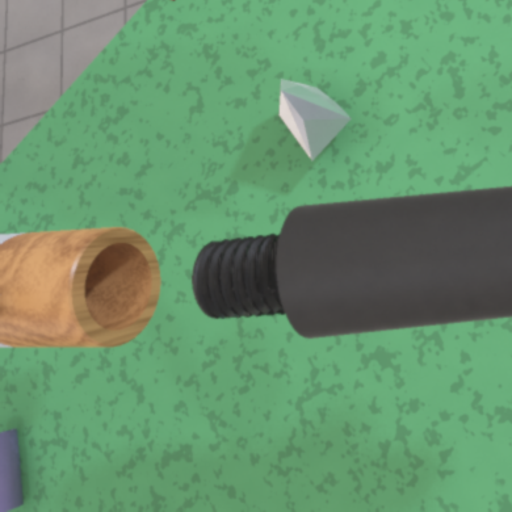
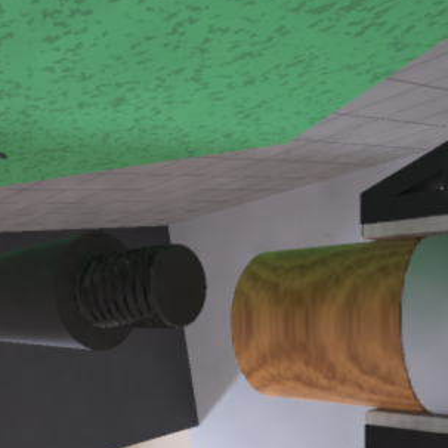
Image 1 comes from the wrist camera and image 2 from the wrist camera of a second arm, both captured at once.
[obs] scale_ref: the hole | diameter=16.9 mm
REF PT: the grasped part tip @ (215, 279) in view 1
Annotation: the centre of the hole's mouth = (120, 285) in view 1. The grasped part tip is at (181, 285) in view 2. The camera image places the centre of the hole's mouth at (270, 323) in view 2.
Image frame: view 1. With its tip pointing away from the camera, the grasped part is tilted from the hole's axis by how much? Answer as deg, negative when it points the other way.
1
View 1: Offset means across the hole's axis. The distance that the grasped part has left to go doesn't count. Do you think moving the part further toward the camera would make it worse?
No
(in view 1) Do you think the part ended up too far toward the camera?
No
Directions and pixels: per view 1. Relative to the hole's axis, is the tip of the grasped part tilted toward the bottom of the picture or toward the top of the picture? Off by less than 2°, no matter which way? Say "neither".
Down
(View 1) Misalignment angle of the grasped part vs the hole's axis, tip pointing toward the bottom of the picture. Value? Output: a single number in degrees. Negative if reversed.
3
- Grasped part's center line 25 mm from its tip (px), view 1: (330, 268)
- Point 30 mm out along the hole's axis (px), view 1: (259, 281)
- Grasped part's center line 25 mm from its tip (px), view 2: (86, 291)
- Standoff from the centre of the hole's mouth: 16.2 mm
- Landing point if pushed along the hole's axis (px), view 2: (269, 280)
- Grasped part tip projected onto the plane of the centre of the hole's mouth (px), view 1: (146, 282)
